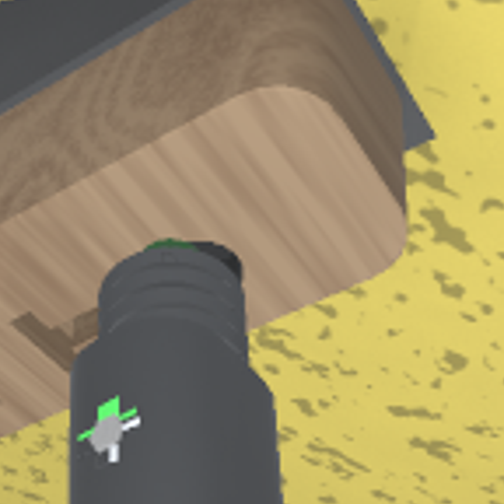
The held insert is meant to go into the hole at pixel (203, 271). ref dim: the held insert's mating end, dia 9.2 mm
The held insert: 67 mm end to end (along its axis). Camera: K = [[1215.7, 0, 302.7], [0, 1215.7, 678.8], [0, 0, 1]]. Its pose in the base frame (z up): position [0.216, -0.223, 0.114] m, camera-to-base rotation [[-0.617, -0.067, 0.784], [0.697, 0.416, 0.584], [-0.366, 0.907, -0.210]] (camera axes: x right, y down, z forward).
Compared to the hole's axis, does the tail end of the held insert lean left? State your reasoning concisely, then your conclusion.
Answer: Tip at [170, 264]
30 mm back along its center line: [177, 456]
If it were straight, that would be at [157, 459]
The difference has a component of 19.9 px right
At about 8.84 px/mm, that's 19.9 / 8.84 = 2.3 mm
Its tail end leans asin(2.3 / 30) = 4° that way, so its tip points left
=> no
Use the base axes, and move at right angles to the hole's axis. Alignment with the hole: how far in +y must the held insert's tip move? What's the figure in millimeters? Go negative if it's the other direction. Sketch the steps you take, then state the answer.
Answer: Move right ≈ 4.3 mm, along [-0.53, 0.78, -0.33]
Move away from the camera ≈ 10.7 mm, along [0.75, 0.61, 0.26]
y: 4.3 × 0.78 + 10.7 × 0.61 = 9.9 mm
=> 9.9
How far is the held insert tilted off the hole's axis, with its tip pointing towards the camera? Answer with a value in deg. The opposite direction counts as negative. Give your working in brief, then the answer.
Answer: Tip at [170, 264]
30 mm back along its center line: [177, 456]
If it were straight, that would be at [157, 459]
The difference has a component of 4.3 px towards the camera
At about 5.32 px/mm, that's 4.3 / 5.32 = 0.8 mm
Its tail end leans asin(0.8 / 30) = 2° that way, so its tip points away from the camera
=> -2
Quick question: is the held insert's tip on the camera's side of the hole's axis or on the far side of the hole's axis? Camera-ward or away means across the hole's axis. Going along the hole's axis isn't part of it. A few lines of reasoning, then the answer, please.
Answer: Tip at [170, 264], hole at [203, 271]
Gap along the axis ≈ 10.0 mm
Pushed straight in, it lands at [174, 206]
Its miss has a component of 61.7 px towards the camera
Scale that way ≈ 5.75 px/mm
Offset = 61.7 / 5.75 = 10.7 mm
=> camera's side
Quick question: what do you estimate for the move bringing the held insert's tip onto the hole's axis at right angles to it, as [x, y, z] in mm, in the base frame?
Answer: [5.7, 9.9, 1.4]
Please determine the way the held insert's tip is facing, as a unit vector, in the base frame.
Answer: [0.47, -0.15, -0.87]
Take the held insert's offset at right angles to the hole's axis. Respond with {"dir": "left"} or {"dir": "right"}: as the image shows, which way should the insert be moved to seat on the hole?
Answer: {"dir": "right"}
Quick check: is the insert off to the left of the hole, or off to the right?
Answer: It's off to the left.
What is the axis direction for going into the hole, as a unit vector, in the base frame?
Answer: [0.41, -0.11, -0.91]
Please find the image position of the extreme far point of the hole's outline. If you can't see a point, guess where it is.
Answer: [201, 298]
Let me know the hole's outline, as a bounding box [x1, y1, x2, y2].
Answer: [166, 243, 240, 298]
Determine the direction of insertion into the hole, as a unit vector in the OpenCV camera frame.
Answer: [0.00, -0.89, 0.45]
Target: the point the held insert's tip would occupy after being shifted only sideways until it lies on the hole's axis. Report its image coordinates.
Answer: [200, 327]
